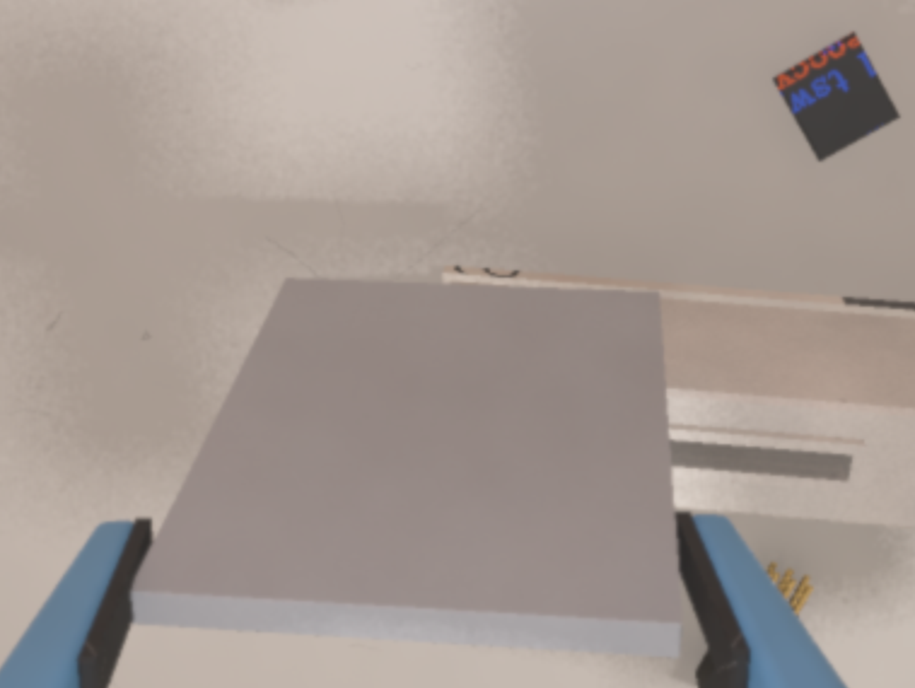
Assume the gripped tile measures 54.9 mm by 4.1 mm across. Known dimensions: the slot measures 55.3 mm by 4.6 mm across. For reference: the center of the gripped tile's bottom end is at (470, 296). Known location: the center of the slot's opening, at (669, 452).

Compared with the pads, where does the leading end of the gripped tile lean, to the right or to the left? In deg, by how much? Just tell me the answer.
Right, 7 degrees
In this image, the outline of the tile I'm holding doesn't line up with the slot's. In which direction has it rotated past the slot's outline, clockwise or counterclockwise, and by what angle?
Counterclockwise, 4°.
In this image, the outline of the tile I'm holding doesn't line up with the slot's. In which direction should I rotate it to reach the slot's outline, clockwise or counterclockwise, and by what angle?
Clockwise, 4°.
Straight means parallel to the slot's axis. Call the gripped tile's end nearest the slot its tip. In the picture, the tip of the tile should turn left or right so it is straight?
left
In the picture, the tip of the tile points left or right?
right
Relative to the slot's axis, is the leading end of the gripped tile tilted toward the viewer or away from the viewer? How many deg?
Toward, 3 degrees
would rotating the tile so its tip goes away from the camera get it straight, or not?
yes
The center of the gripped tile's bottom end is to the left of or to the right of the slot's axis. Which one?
Left
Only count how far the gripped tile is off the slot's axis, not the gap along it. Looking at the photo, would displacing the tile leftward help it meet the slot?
No
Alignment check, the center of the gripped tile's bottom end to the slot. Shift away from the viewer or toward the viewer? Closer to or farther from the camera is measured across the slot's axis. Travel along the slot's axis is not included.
Away
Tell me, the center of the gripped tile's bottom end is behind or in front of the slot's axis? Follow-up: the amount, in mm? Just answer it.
In front, 27.6 mm
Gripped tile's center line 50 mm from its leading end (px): (432, 476)
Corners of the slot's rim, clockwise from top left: (490, 424), (853, 455), (848, 481), (488, 450)
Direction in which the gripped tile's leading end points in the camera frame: [0.11, -0.43, 0.90]
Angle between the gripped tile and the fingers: 11 degrees
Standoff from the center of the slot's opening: 2.2 mm
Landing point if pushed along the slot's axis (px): (471, 291)
